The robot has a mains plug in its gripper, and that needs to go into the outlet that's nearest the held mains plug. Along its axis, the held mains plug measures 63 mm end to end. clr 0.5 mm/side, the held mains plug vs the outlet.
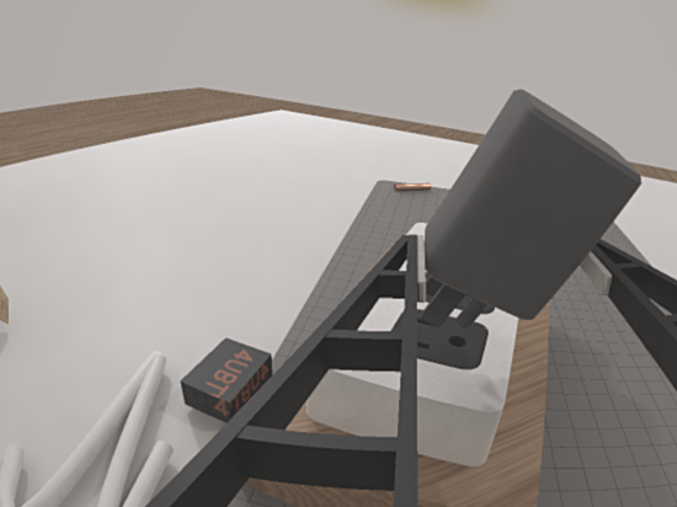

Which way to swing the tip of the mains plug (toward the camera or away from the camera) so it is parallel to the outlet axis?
Toward

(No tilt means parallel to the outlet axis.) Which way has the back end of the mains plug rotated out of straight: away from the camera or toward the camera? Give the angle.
Toward the camera, 4°

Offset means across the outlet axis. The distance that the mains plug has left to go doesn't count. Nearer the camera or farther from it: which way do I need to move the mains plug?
Farther from it.

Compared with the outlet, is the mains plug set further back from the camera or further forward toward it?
Further forward

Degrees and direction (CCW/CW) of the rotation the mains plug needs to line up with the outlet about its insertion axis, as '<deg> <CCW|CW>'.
15 CW

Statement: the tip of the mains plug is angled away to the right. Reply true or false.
false

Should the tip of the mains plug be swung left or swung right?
It should be swung right.

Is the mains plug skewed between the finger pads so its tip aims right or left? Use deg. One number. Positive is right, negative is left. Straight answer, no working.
-29

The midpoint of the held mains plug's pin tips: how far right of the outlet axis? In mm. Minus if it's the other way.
1
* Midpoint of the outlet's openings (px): (438, 336)
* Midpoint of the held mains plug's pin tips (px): (445, 315)
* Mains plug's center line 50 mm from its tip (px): (550, 173)
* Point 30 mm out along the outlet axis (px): (453, 249)
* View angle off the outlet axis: 55°
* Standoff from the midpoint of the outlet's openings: 12 mm
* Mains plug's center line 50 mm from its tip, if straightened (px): (473, 141)
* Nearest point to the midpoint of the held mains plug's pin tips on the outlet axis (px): (444, 304)
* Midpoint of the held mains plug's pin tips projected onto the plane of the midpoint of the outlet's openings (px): (439, 348)
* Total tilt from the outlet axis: 24°
